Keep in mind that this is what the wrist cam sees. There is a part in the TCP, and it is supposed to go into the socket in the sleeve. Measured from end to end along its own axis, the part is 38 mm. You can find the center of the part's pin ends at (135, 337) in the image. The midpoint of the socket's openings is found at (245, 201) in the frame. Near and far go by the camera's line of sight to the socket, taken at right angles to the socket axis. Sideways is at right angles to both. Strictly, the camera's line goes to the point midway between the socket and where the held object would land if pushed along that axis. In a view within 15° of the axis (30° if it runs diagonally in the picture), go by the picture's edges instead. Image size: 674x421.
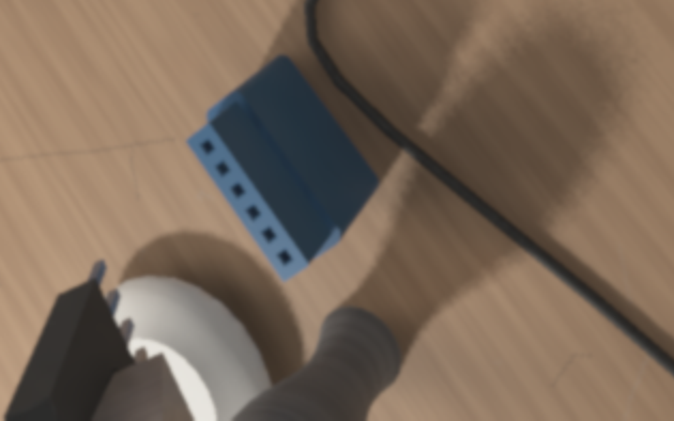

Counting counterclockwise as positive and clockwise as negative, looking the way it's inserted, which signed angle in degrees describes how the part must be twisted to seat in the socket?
16.2°
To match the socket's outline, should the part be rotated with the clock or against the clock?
against
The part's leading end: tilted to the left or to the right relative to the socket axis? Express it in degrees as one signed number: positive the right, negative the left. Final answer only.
-15.8
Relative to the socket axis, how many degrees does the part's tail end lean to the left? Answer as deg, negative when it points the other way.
-15.8
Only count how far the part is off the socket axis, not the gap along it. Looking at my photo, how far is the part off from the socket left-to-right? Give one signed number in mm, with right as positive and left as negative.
+2 mm
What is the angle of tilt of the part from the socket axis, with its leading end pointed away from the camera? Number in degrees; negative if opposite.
19.1
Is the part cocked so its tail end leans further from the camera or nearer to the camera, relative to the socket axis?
nearer
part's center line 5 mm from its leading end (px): (129, 357)
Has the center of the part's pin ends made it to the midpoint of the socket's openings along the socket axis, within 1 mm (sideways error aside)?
no
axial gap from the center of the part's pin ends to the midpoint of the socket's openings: 0.042 m
